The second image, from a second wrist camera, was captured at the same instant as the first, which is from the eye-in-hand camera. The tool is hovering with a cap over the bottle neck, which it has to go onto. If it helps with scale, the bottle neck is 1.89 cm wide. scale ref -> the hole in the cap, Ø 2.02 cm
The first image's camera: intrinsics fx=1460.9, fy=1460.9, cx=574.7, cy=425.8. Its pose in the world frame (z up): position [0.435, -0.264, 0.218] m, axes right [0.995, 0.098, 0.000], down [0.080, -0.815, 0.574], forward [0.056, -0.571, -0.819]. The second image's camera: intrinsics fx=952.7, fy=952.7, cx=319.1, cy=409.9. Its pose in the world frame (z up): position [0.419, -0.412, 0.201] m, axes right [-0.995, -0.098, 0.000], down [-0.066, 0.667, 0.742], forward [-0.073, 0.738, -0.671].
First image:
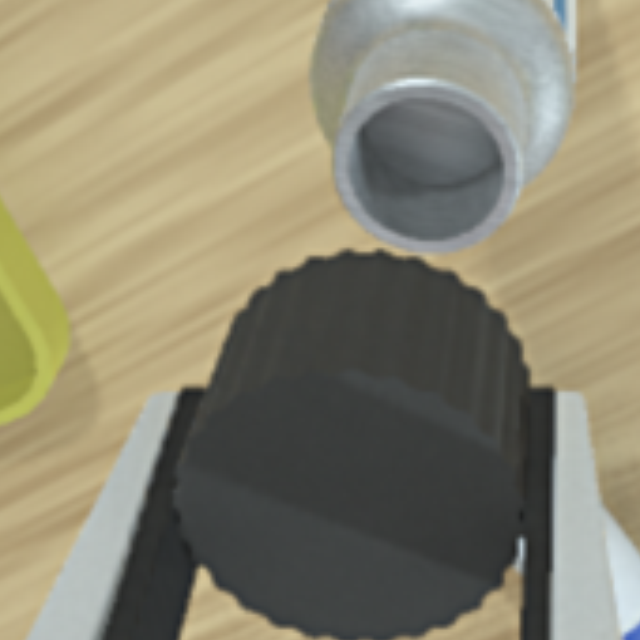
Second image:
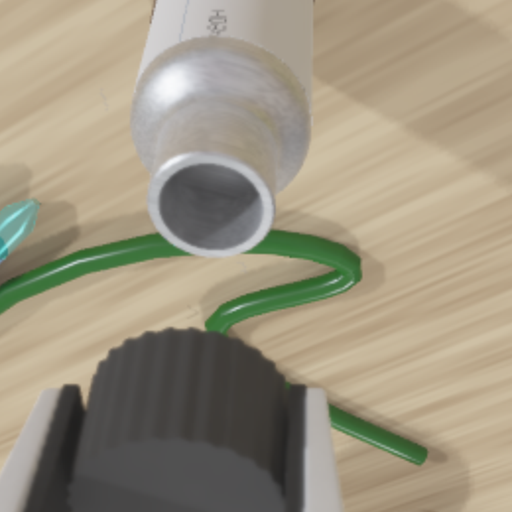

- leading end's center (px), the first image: [376, 385]
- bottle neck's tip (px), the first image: [426, 171]
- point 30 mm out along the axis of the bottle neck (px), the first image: [395, 329]
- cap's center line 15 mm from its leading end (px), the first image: [352, 506]
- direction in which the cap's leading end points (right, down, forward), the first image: [0.00, -0.57, 0.82]
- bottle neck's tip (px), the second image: [211, 208]
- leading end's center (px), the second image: [192, 399]
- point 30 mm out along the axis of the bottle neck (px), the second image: [192, 351]
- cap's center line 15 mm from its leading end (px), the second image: [179, 500]
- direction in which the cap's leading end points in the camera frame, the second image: [0.00, -0.74, 0.67]
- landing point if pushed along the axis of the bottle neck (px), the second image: [215, 208]
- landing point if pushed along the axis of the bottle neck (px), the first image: [420, 171]
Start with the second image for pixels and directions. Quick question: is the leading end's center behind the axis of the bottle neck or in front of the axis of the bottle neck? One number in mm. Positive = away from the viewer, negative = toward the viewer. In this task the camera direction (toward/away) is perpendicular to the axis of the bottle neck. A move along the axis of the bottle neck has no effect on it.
0
